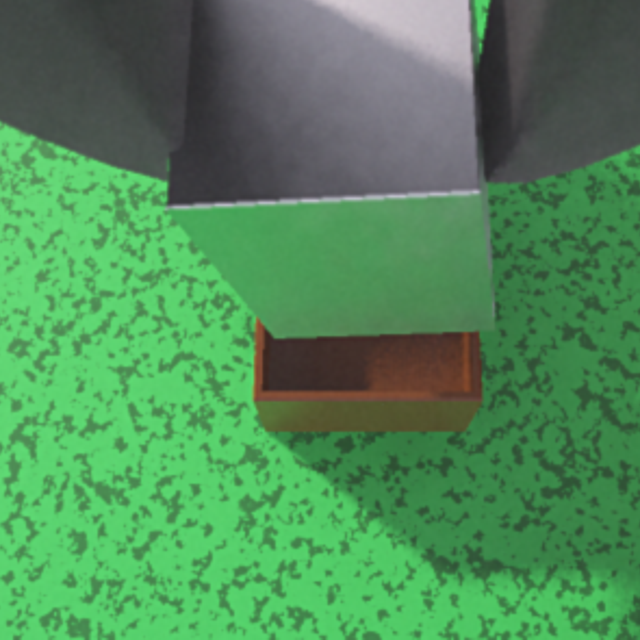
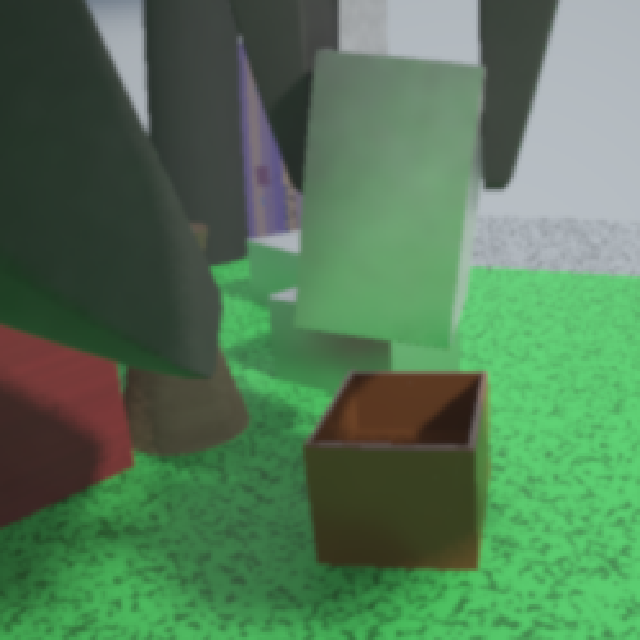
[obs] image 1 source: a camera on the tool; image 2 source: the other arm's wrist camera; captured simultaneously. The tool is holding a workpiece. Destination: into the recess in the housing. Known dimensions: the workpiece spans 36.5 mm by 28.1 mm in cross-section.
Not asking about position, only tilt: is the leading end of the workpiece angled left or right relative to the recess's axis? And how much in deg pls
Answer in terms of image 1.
8.2 degrees right
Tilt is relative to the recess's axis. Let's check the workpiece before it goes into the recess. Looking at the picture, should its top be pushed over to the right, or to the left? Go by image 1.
Right
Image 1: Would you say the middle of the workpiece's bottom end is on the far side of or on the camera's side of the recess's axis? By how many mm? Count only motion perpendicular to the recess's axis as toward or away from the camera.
2 mm to the far side
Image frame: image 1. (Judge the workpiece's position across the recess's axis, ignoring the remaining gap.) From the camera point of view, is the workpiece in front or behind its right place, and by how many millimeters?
Behind, 2 mm
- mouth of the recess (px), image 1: (366, 260)
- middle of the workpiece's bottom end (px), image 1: (382, 199)
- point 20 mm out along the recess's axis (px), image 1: (369, 216)
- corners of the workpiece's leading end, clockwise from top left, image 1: (282, 83), (481, 70), (495, 330), (275, 338)
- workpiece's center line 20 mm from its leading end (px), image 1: (362, 140)
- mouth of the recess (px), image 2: (404, 404)
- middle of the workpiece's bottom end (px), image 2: (388, 309)
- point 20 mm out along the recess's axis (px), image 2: (399, 313)
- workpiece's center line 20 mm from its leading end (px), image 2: (398, 211)
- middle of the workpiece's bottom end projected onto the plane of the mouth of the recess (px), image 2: (394, 408)
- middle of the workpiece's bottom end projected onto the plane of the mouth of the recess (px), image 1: (378, 247)
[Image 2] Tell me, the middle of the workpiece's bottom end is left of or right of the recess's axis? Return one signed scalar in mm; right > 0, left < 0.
-2
